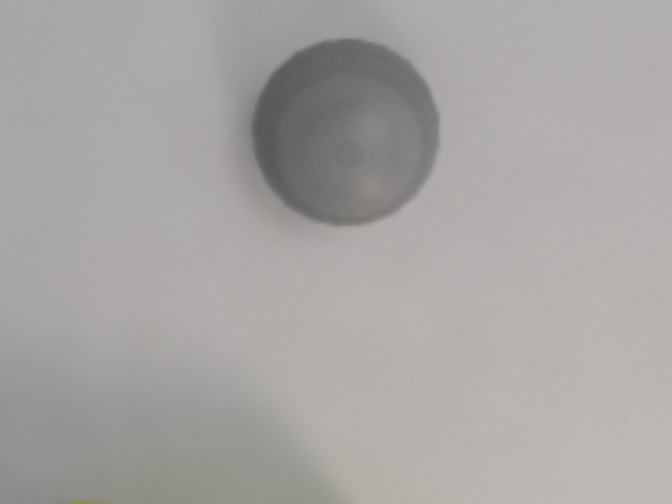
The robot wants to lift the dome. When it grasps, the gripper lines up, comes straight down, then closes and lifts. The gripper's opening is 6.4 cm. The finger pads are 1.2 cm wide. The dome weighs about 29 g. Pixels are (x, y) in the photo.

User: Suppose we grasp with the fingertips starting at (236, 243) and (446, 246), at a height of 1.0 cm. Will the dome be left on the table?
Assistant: Yes.
